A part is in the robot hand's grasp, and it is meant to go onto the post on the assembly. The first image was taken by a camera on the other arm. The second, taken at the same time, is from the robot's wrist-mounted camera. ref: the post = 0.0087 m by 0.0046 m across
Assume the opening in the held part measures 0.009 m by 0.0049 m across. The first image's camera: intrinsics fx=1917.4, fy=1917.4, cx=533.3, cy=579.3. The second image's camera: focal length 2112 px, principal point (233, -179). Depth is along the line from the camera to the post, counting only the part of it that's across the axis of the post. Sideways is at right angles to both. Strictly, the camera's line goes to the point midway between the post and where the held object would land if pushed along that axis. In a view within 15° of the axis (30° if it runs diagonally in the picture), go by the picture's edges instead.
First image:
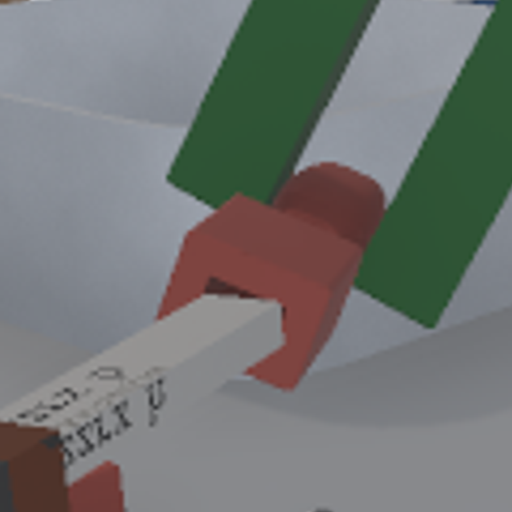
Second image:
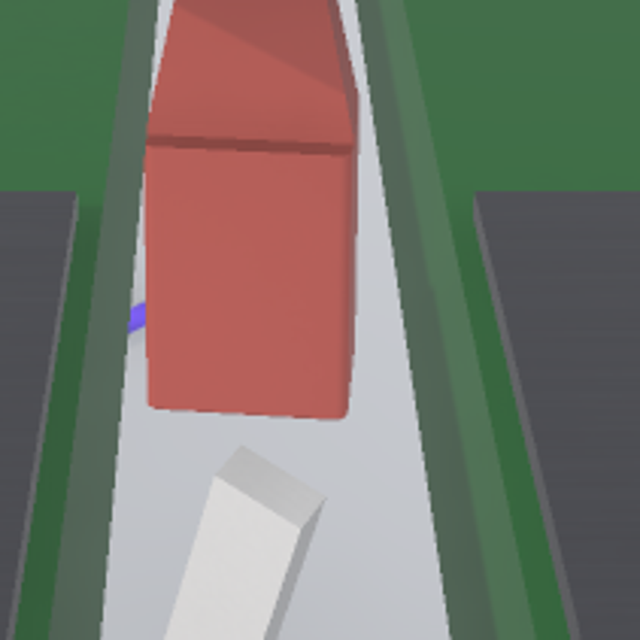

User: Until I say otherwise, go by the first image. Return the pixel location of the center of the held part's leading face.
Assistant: (240, 312)
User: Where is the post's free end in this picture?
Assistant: (244, 319)
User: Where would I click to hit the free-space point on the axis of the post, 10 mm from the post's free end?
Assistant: (289, 292)
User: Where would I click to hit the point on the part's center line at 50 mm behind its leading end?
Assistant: (318, 230)
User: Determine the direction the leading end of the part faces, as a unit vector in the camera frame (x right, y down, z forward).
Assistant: [-0.06, 0.35, -0.93]
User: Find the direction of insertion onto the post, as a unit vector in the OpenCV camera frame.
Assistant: [-0.36, 0.41, -0.84]
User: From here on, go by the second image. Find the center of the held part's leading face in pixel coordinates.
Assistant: (253, 375)
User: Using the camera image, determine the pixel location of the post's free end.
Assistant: (270, 485)
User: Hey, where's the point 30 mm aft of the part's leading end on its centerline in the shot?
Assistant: (254, 50)
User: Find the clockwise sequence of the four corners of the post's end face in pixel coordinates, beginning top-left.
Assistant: (241, 444), (326, 496), (301, 529), (214, 475)
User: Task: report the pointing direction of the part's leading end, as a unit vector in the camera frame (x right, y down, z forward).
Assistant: [0.00, 0.96, 0.29]
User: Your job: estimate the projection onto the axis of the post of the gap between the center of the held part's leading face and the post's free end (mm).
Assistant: 8 mm
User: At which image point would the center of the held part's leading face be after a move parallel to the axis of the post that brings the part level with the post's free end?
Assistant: (233, 440)
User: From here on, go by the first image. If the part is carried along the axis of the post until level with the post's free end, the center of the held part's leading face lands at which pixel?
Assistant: (203, 334)
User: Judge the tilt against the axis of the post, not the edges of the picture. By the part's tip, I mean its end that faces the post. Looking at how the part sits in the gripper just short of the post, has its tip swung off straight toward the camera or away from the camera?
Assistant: Its tip has swung 18° toward the camera.
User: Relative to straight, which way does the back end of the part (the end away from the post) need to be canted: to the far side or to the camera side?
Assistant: Camera side
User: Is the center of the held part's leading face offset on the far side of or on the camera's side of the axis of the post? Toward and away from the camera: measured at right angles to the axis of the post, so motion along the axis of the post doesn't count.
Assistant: far side
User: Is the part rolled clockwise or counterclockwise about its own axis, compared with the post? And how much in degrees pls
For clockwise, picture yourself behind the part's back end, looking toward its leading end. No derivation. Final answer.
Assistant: counterclockwise, 23°
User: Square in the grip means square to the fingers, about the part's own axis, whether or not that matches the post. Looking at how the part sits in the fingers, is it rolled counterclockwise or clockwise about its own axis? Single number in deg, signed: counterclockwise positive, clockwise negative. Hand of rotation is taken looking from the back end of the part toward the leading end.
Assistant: -6
